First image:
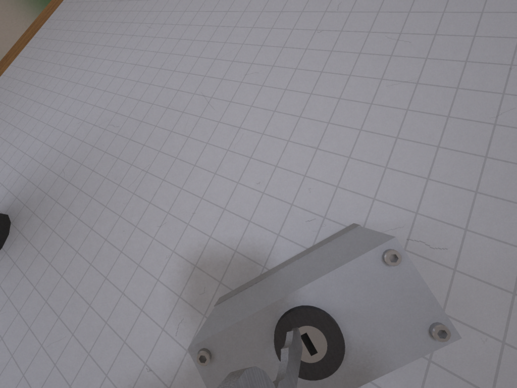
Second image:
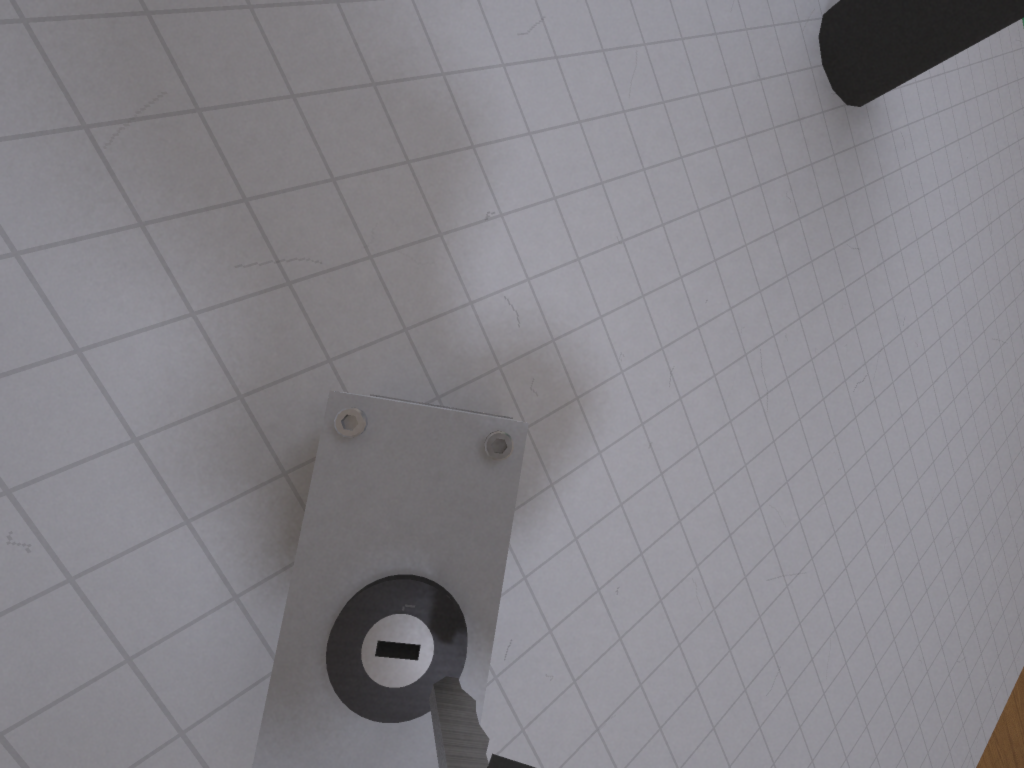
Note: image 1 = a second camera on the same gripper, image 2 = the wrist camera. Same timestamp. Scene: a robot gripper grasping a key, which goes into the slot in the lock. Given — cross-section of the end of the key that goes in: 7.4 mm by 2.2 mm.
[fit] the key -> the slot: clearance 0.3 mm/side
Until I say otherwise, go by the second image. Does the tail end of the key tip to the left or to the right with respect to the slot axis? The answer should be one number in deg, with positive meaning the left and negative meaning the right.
-9
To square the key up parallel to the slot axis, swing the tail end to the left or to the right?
left
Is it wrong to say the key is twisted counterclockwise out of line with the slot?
Yes
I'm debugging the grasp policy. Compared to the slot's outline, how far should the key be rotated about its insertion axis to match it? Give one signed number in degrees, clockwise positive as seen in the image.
-8°
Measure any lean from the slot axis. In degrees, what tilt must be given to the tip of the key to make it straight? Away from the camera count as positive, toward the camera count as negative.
-8°
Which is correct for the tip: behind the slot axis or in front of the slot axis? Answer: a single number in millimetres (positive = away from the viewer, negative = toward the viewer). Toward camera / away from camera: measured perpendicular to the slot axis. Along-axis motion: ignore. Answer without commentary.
0.2
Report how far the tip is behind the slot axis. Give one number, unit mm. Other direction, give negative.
0.2
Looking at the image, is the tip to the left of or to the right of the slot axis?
right
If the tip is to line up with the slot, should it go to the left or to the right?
left
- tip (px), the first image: (296, 331)
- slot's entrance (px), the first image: (308, 344)
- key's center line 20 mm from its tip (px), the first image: (285, 377)
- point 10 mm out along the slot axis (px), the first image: (313, 366)
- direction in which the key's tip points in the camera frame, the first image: [0.32, 0.12, 0.94]
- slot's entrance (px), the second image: (398, 650)
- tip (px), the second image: (450, 684)
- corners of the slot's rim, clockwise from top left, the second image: (377, 640), (420, 644), (418, 660), (374, 656)
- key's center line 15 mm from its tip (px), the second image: (465, 748)
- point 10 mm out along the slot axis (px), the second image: (386, 689)
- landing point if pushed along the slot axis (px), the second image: (452, 656)
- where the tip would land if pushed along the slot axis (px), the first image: (294, 318)
